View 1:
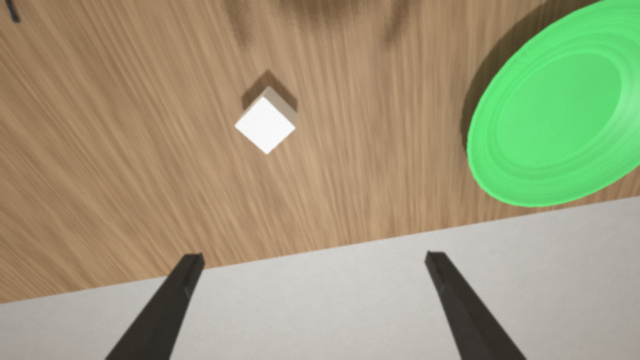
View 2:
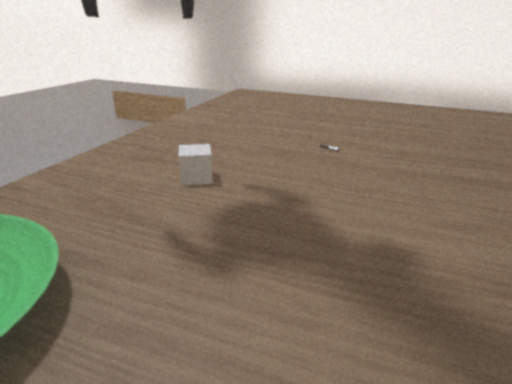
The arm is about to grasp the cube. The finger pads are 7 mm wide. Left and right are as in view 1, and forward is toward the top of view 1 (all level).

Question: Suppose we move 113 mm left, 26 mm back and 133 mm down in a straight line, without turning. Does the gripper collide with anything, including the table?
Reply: No
